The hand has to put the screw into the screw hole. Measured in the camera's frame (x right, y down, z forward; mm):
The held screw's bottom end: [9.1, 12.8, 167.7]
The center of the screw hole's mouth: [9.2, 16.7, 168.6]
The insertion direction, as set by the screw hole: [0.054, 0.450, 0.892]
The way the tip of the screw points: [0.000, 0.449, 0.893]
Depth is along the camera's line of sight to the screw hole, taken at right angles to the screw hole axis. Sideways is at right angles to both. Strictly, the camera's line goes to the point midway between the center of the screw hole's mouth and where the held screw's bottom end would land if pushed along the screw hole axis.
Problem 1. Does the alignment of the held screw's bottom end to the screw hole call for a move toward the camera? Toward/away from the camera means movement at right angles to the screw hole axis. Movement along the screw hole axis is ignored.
yes
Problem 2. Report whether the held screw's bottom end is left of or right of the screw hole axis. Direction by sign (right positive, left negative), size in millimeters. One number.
0.1
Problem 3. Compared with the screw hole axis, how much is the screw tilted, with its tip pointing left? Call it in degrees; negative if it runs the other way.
3
